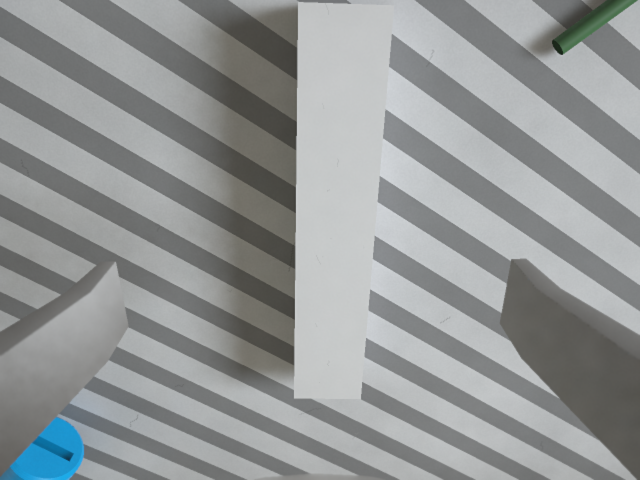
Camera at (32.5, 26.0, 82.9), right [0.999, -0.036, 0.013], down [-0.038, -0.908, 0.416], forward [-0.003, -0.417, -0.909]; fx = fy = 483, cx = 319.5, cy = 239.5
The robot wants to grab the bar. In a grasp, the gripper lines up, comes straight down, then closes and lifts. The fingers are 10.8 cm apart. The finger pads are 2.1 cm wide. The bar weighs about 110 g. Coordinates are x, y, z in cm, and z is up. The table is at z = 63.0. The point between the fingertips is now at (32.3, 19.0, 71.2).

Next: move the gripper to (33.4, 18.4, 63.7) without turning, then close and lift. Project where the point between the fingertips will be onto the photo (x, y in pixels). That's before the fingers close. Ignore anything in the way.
(340, 214)

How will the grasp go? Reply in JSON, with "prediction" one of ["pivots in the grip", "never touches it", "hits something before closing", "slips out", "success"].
{"prediction": "success"}

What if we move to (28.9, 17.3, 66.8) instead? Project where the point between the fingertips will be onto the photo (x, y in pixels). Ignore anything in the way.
(226, 276)

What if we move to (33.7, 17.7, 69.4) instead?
(361, 298)
